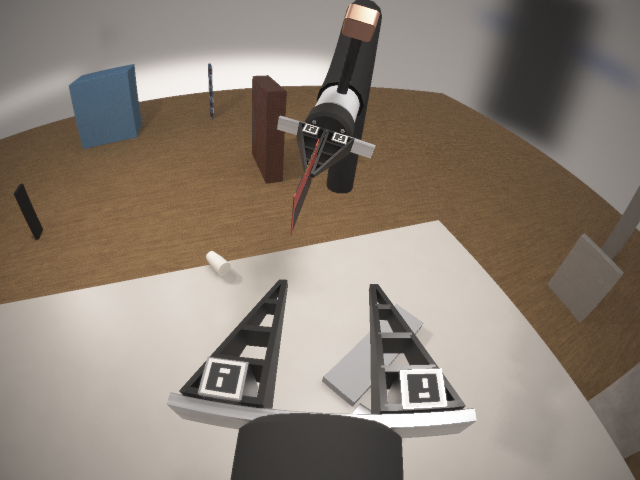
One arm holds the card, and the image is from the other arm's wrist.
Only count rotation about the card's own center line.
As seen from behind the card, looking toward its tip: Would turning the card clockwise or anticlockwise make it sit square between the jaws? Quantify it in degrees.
4.3 degrees anticlockwise
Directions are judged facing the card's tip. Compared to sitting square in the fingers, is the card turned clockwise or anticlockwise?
anticlockwise
